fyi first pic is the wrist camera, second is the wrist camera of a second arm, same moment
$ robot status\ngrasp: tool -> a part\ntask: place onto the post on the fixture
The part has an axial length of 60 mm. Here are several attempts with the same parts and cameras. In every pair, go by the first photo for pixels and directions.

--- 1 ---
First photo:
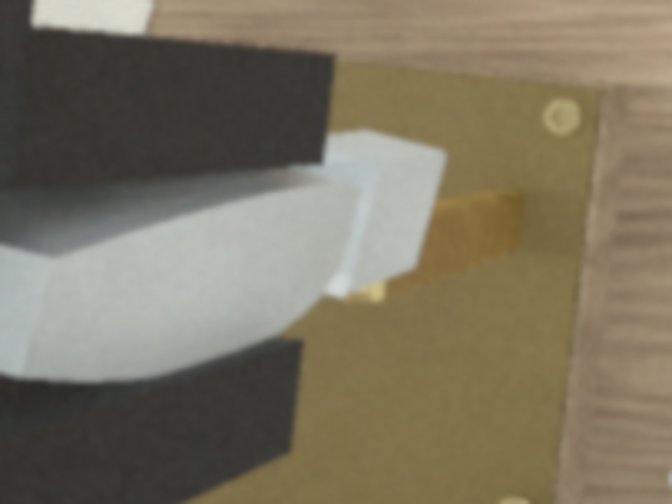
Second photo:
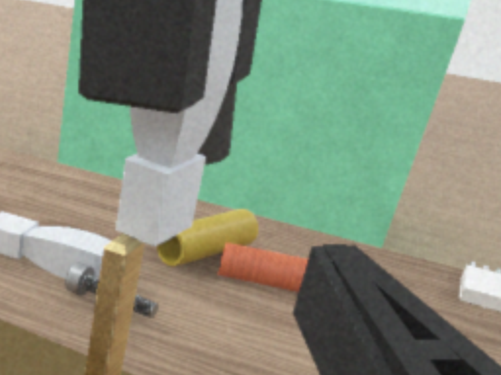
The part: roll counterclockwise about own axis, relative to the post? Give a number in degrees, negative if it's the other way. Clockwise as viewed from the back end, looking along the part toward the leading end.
-9
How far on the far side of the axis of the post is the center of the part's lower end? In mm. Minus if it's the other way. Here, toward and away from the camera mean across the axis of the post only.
-5.5
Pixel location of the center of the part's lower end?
(388, 199)
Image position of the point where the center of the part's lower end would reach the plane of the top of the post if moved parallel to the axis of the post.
(390, 199)

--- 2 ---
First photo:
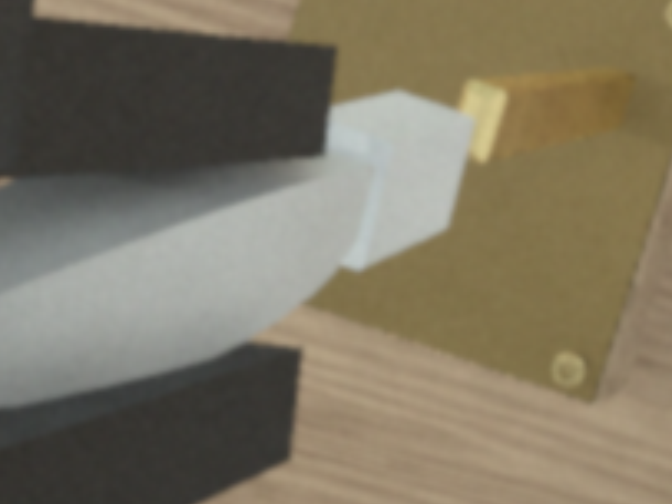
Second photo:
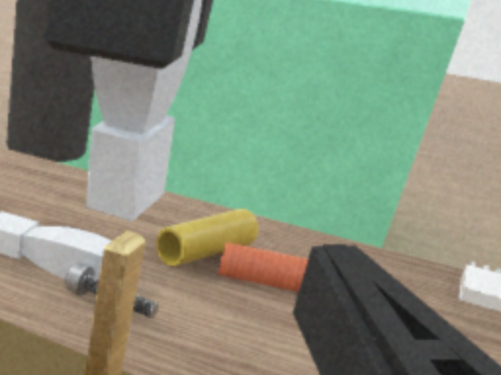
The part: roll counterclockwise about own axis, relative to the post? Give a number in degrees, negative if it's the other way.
0
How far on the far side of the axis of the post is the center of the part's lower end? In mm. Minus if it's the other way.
1.8
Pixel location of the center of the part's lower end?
(421, 160)
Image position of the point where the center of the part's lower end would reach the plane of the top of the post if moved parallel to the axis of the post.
(463, 151)

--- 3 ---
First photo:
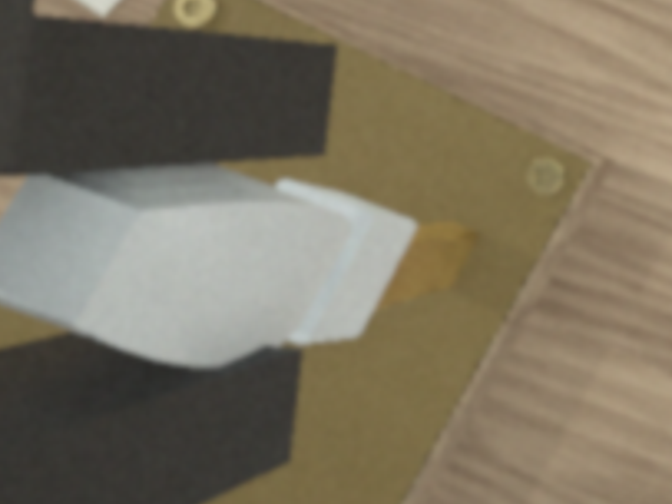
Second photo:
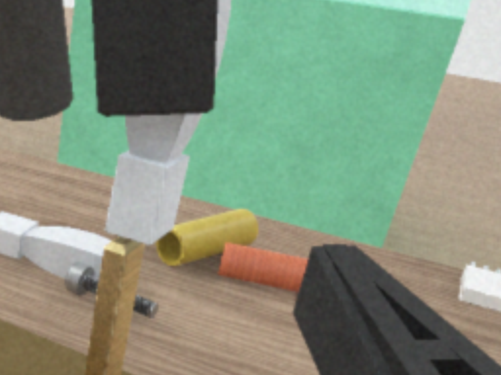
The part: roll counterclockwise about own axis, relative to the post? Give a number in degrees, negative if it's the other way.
4
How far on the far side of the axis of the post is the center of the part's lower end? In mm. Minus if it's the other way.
-3.1
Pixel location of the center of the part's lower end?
(346, 264)
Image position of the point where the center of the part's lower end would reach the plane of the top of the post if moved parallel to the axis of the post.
(351, 263)
